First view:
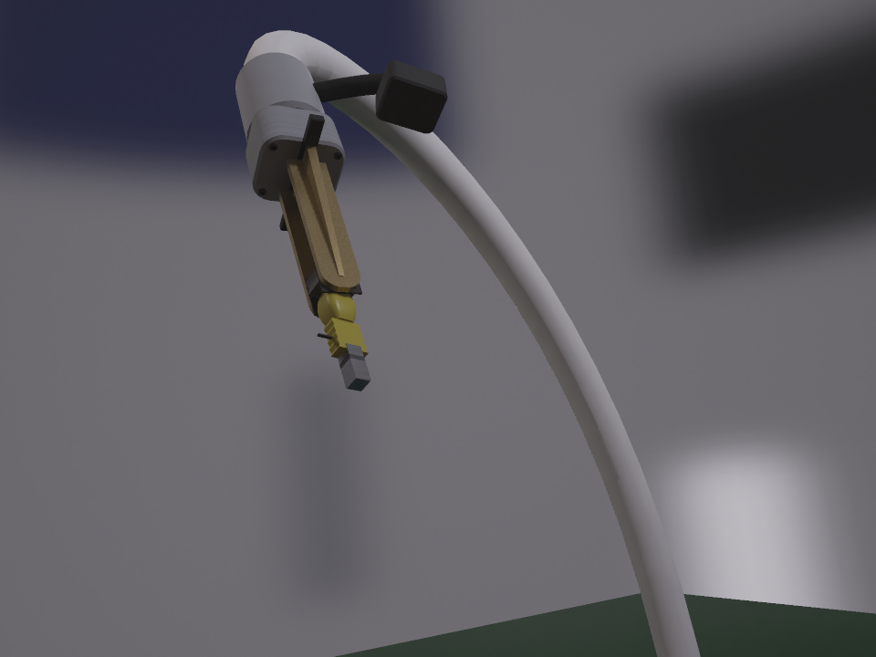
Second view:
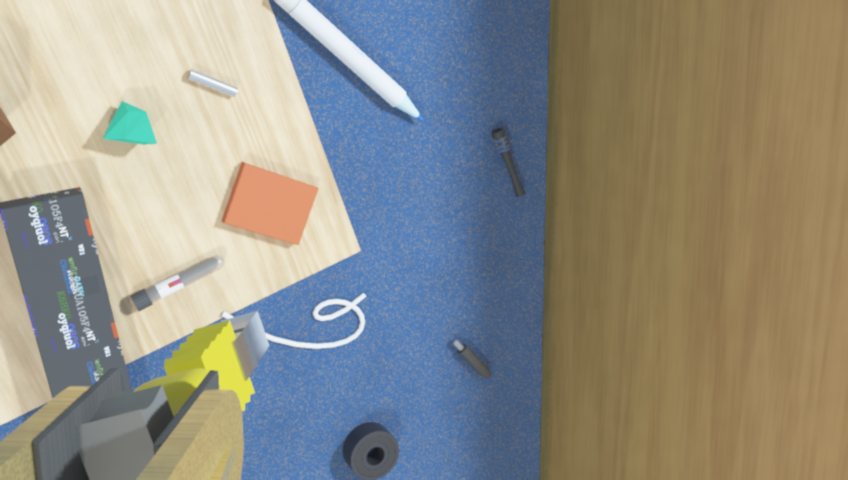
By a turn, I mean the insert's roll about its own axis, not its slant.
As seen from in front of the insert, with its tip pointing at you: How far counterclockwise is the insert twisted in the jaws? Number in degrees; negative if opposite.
-16
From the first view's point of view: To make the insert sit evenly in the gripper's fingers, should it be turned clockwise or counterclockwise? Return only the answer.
Counterclockwise
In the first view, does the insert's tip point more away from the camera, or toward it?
Toward
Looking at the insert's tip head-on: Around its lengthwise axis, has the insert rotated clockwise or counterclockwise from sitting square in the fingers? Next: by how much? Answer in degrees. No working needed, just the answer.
16 degrees clockwise
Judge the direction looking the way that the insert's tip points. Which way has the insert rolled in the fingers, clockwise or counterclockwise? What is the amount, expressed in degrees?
16 degrees counterclockwise
